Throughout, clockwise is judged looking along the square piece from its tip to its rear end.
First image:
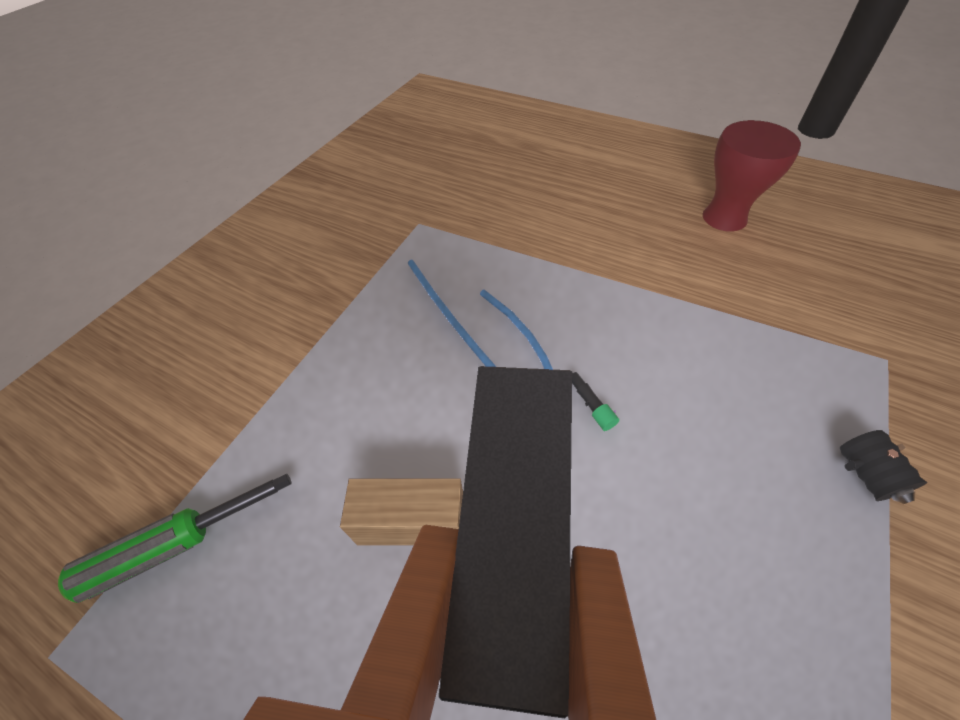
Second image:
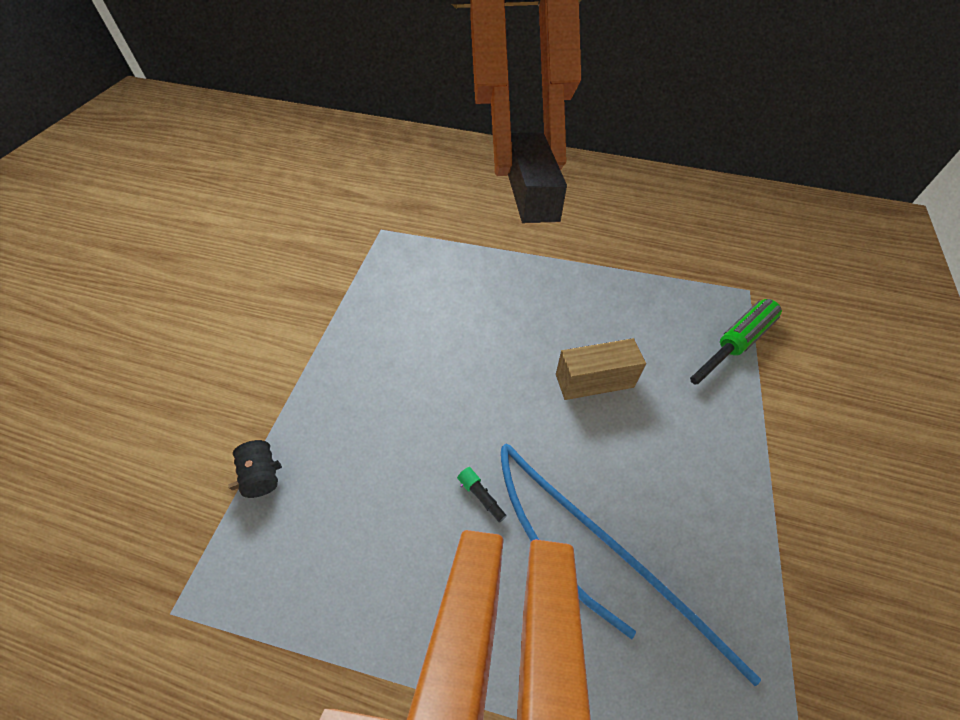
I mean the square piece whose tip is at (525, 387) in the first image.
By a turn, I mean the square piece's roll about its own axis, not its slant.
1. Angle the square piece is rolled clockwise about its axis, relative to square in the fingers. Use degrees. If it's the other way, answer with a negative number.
2
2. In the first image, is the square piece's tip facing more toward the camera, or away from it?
away
